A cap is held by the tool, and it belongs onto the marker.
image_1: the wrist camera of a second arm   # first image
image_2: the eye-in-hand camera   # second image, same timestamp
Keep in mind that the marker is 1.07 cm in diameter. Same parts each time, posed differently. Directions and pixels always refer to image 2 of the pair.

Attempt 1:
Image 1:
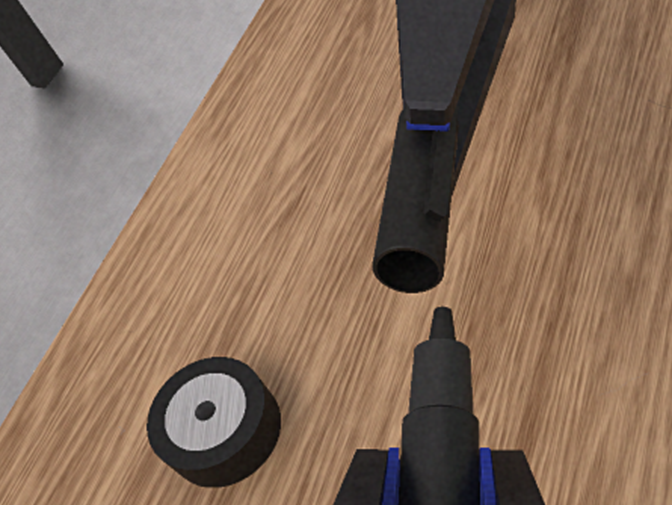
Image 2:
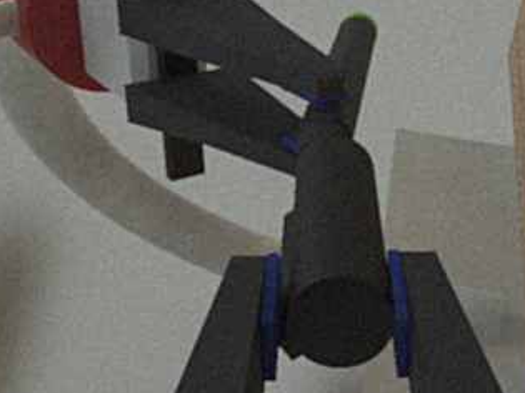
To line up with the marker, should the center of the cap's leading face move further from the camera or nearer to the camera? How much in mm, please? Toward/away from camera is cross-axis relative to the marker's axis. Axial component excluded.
Further, 8.3 mm

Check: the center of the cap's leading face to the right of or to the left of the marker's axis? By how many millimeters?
Right, 3.7 mm

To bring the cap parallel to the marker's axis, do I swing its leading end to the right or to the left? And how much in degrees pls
Right, 7°

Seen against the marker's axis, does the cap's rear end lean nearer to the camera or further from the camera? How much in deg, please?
Further, 1°

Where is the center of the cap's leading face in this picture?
(335, 171)

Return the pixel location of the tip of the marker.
(311, 178)

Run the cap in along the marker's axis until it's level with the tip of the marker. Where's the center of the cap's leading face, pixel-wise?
(341, 145)

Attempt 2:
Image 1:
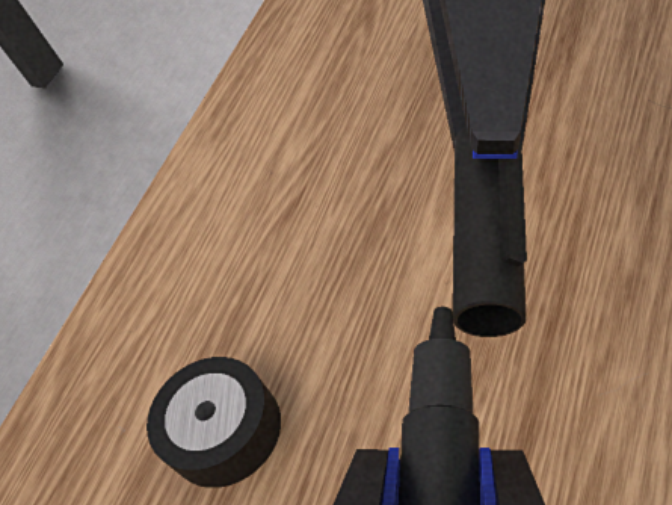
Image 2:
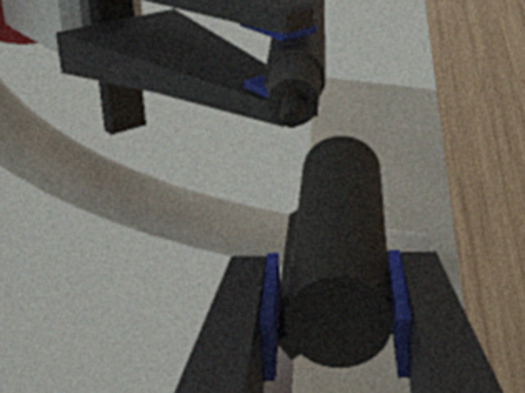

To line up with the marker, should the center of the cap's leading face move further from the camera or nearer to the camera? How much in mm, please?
Nearer, 8.2 mm

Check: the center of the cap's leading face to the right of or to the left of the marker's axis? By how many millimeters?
Right, 8.9 mm

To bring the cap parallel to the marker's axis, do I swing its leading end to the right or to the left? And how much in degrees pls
Left, 2°

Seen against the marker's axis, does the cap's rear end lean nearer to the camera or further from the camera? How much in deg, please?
0°

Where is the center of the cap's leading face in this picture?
(341, 170)

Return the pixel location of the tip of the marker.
(291, 119)

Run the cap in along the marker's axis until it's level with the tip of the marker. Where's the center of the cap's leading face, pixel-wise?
(341, 162)

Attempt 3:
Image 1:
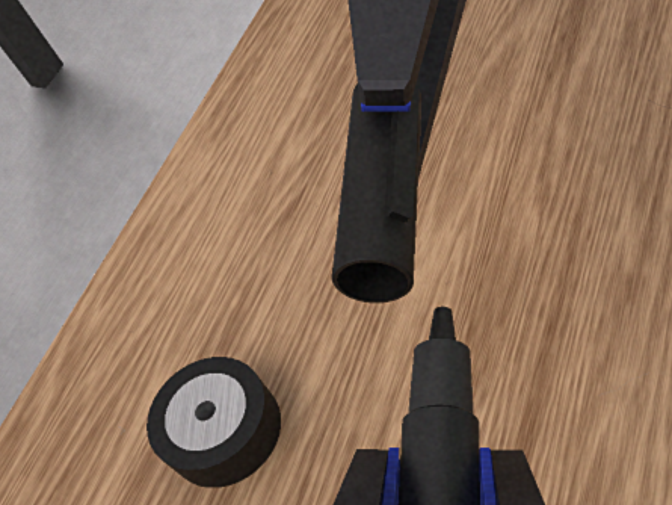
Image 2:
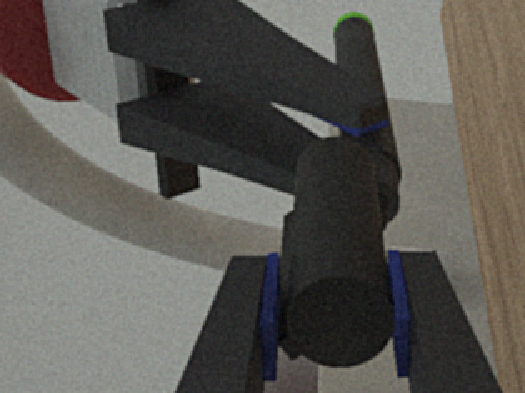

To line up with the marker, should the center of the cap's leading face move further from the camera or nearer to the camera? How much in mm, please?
Further, 12.2 mm

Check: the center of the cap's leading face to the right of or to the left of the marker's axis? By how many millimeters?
Left, 6.8 mm

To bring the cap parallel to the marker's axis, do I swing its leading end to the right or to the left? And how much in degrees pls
0°

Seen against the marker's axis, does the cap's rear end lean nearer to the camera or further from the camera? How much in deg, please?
0°

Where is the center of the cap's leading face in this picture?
(335, 171)

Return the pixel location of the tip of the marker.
(377, 226)

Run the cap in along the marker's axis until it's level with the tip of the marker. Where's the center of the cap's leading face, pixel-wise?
(335, 168)
